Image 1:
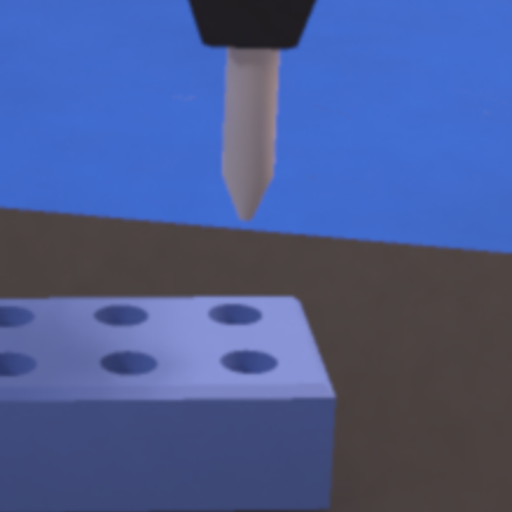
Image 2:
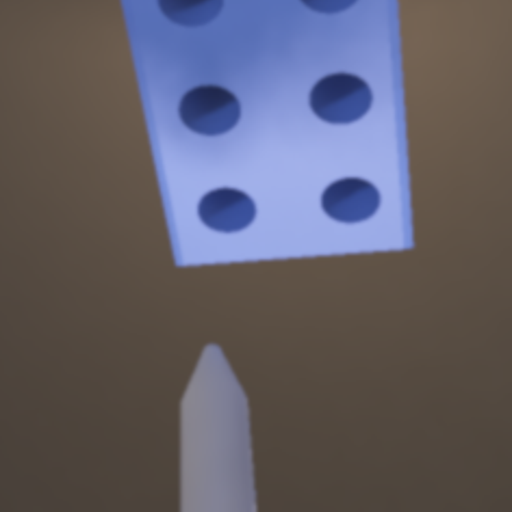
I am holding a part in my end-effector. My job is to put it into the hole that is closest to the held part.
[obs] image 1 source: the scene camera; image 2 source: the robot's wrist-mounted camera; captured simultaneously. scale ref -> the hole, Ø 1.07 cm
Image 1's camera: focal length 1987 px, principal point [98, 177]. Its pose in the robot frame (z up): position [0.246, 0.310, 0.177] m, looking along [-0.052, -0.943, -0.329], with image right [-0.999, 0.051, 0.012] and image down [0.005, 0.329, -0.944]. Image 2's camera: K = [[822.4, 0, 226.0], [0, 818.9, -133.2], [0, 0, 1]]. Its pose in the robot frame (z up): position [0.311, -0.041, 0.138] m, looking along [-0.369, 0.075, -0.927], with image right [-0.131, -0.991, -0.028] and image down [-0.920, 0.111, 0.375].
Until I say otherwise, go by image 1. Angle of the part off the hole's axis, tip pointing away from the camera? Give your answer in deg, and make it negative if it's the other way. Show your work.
If it were straight, the part would be seen about 70° from end-on
It's seen about 74° from end-on
Its tail end leans 74 - 70 = 4° further from the camera, so its tip points nearer to the camera
Answer: -4
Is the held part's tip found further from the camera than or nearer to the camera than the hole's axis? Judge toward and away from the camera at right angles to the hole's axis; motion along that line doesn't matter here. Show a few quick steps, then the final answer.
Image 1: tip at [245, 218], hole at [248, 361]
Image 2: tip at [211, 349], hole at [226, 210]
Let g be the gap along the axis, d the offset away from image 1's camera, and s the offset to the right in image 1
s ≈ -1.6 mm
In image 1 it looks 25.5 mm out along the axis: 0.91 g + 0.41 d = 25.5
In image 2 it looks -1.4 mm across the axis (right is positive): 1.0 d + 0.02 s = -1.4
Solving: g = 28.6 mm, d = -1.4 mm
Answer: Nearer
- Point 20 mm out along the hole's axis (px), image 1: [253, 261]
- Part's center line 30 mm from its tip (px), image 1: [252, 54]
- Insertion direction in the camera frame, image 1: [-0.01, 0.94, 0.33]
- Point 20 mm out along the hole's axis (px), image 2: [223, 307]
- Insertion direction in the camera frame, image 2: [0.03, -0.38, 0.93]
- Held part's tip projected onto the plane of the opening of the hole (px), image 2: [219, 203]
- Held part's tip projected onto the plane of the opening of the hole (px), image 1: [239, 364]
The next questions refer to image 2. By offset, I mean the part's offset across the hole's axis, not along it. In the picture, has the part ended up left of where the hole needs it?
Yes
